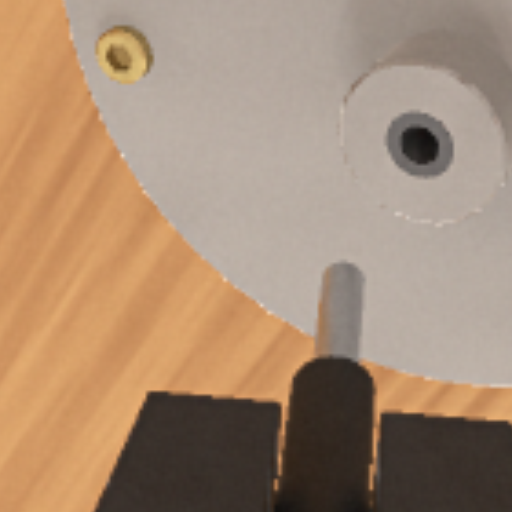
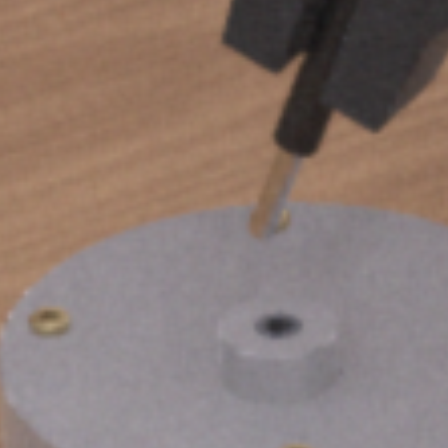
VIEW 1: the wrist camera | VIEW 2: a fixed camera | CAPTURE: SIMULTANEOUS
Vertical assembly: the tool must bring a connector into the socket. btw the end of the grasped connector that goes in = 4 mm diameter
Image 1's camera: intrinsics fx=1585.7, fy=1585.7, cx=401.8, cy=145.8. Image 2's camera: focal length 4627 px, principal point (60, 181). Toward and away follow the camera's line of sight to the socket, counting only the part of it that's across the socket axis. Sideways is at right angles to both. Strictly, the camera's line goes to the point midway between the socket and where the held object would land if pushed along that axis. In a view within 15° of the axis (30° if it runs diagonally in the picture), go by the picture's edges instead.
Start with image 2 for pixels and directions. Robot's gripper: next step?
Swing the connector's rear end 18.8° left and 9.3° to the far side, pivoting on its leading end. Shift the connector 2.4 mm right and 4.7 mm to the far side. Then slide it straight in.
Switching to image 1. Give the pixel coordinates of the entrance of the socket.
(419, 145)
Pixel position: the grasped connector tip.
(343, 276)
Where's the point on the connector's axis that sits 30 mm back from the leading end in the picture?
(324, 484)
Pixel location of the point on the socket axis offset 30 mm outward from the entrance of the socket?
(292, 288)
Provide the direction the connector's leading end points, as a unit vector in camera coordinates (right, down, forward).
[0.01, -0.45, 0.89]
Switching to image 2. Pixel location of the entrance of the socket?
(278, 326)
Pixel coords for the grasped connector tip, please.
(259, 234)
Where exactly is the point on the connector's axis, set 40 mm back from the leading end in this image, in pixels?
(342, 23)
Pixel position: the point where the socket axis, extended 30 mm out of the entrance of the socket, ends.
(272, 150)
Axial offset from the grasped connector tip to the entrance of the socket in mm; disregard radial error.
18.6 mm
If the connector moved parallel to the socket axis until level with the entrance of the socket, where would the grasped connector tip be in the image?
(262, 342)
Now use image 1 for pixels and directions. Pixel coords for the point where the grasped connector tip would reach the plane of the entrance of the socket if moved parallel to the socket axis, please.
(416, 190)
